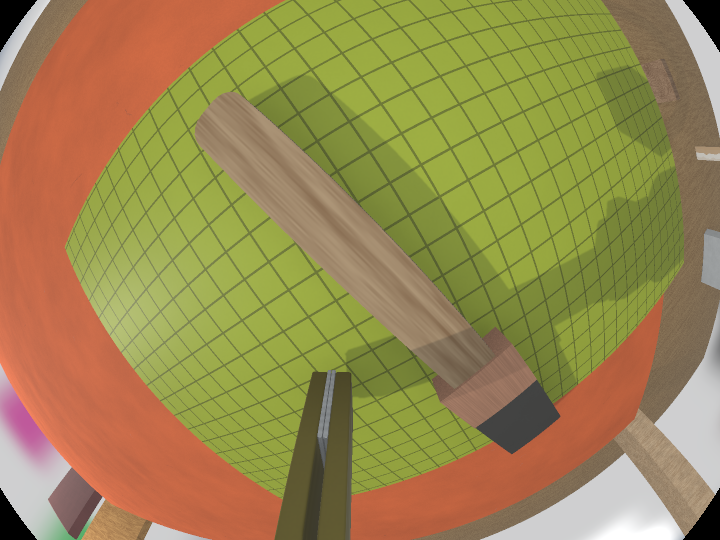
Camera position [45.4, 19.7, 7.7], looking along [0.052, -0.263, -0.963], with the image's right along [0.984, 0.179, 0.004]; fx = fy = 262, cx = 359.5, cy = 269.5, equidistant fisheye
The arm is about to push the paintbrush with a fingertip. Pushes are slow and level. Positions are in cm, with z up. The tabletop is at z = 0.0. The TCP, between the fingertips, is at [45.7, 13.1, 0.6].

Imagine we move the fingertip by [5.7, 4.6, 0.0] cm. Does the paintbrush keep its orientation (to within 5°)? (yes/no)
no

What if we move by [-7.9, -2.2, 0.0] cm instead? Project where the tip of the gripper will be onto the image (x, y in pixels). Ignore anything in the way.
[160, 382]

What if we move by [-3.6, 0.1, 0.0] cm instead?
[237, 371]

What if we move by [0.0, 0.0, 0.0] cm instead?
[333, 394]
